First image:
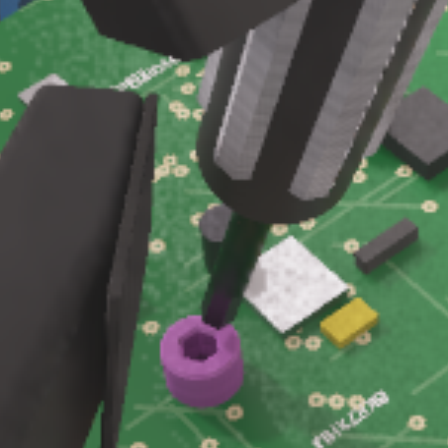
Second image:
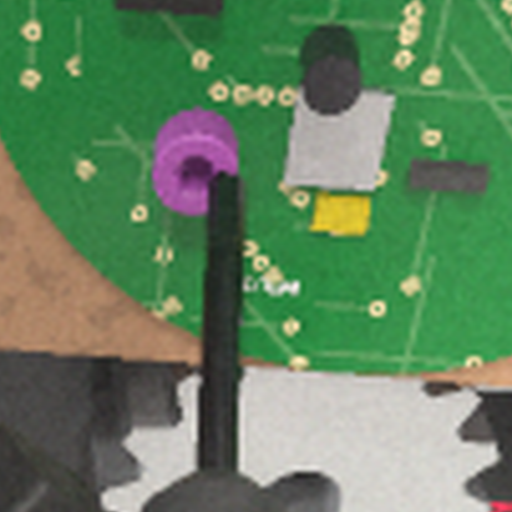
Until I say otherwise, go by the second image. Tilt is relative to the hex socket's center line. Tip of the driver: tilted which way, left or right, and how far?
2° to the right

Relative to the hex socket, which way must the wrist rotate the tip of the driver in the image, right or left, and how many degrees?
Left, 2 degrees

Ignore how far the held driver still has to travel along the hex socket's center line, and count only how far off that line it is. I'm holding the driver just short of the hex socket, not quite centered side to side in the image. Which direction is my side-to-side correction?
Leftward.

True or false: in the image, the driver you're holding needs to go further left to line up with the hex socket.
True

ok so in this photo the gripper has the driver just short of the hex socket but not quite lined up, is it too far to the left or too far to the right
too far to the right

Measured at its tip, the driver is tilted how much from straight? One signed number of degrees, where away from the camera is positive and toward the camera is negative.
-20°
